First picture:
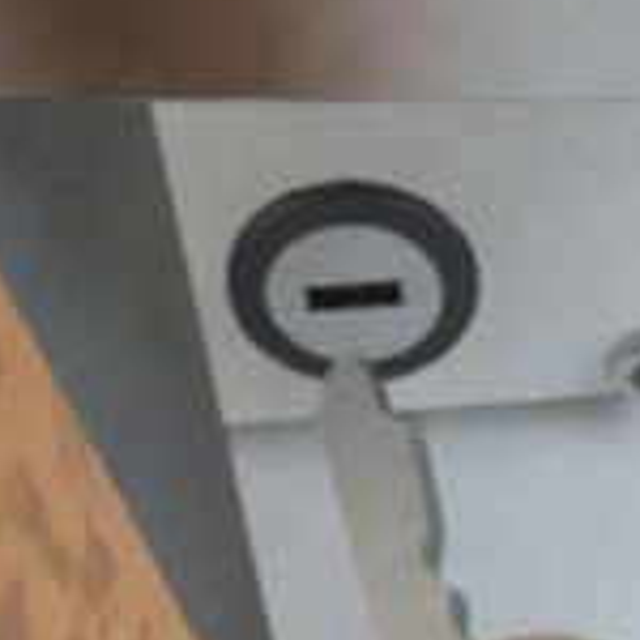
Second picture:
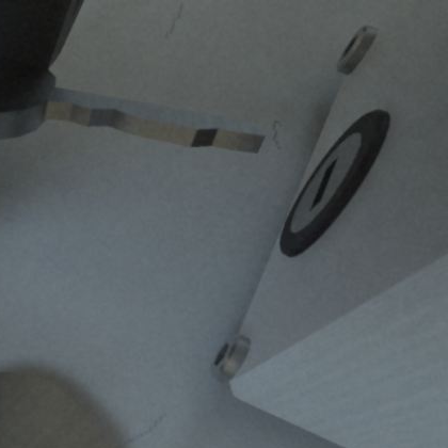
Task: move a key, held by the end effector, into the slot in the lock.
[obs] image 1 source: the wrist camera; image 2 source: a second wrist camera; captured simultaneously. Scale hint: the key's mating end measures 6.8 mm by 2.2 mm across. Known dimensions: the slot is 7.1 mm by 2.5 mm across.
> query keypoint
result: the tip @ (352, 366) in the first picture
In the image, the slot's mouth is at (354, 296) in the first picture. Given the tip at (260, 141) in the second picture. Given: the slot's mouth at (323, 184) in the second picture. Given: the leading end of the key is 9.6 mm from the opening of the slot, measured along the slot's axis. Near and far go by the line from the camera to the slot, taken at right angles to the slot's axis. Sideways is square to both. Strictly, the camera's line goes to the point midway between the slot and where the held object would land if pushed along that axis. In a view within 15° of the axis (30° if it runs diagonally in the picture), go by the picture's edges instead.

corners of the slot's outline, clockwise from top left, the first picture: (303, 286), (401, 279), (404, 305), (308, 312)
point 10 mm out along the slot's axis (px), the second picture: (247, 154)
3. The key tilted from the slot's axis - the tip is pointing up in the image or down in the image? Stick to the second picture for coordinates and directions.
up
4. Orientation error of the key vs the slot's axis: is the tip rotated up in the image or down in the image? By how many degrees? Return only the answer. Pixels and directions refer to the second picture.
up, 10°
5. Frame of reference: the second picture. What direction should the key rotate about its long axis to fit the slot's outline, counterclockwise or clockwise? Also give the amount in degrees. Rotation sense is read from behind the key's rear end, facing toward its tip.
clockwise, 30°
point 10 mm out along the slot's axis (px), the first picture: (360, 396)
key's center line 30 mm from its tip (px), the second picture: (25, 99)
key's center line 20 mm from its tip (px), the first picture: (422, 597)
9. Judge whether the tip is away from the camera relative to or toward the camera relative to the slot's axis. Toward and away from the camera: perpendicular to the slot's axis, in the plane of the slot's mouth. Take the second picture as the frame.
toward
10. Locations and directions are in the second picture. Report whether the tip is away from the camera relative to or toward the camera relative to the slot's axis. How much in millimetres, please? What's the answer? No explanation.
toward, 1.6 mm
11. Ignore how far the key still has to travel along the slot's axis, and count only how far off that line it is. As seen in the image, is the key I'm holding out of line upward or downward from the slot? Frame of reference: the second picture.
upward
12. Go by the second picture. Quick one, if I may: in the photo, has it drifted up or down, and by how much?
Up, 1.9 mm
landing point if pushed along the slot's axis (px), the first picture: (347, 269)
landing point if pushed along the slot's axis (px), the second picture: (336, 171)
